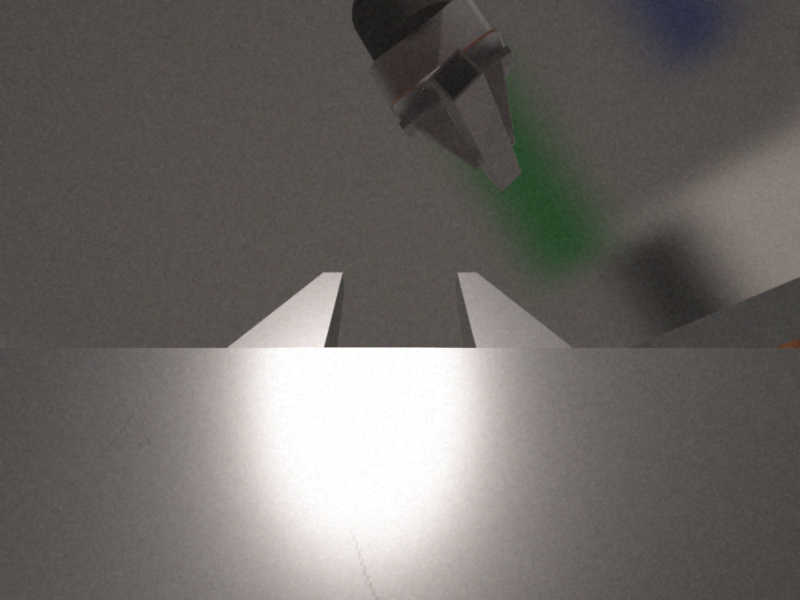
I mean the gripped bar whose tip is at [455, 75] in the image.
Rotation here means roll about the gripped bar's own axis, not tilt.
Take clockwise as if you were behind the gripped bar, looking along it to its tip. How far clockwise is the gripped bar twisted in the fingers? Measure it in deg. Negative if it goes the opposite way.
11.2
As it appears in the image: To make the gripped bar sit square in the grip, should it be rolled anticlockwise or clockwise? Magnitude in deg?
clockwise, 11.2°
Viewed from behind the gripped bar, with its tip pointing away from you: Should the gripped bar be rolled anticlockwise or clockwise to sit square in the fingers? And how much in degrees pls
anticlockwise, 11.2°
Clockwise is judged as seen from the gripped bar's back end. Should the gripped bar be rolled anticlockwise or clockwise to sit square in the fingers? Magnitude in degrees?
anticlockwise, 11.2°
